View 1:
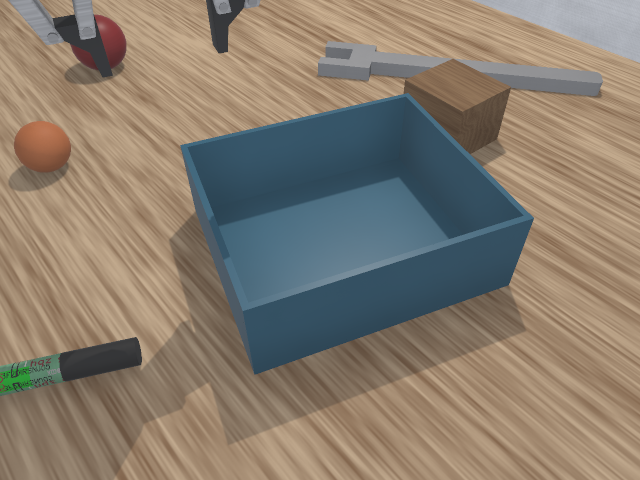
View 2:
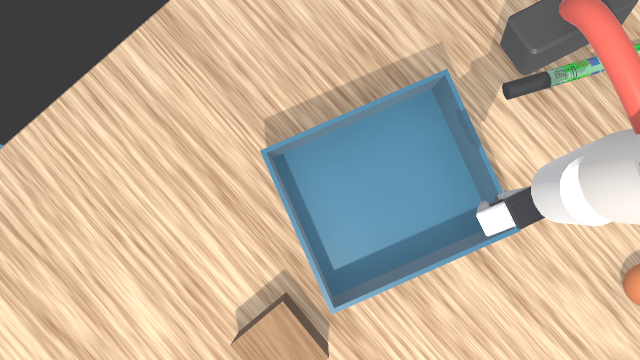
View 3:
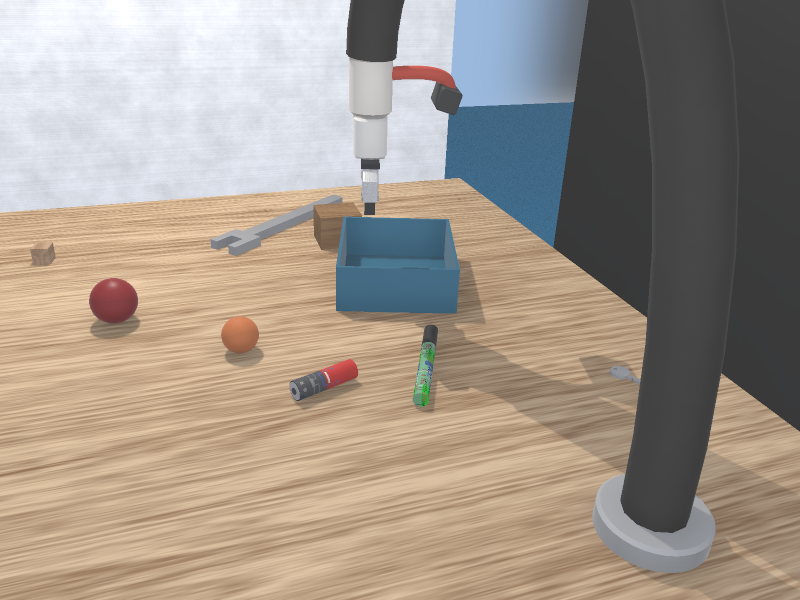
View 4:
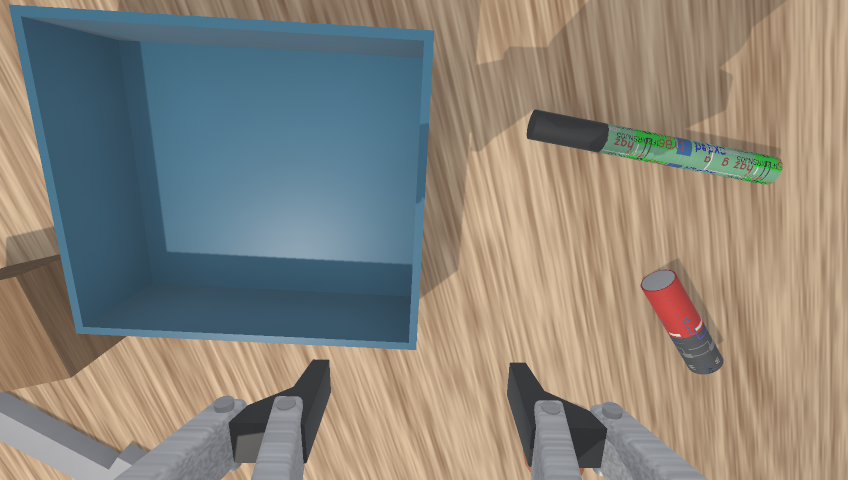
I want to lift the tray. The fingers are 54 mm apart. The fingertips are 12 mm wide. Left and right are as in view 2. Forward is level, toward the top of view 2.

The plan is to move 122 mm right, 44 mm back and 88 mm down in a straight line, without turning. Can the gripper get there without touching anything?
Yes.
